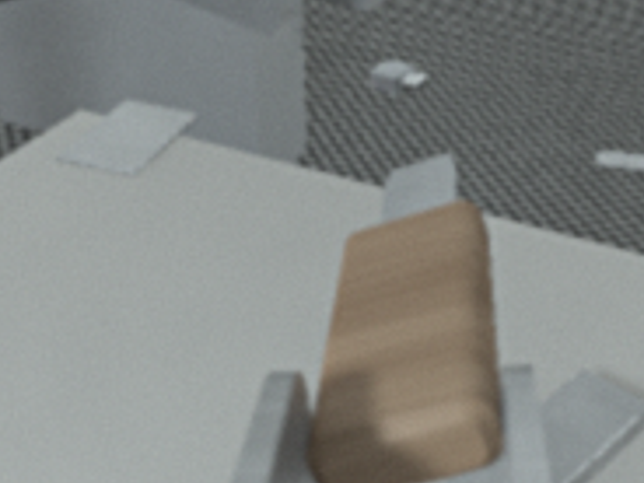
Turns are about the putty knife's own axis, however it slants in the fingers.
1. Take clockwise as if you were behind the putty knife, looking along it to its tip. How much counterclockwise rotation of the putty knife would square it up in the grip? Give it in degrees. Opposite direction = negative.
-16
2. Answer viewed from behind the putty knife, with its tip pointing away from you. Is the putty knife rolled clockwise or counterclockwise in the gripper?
Counterclockwise
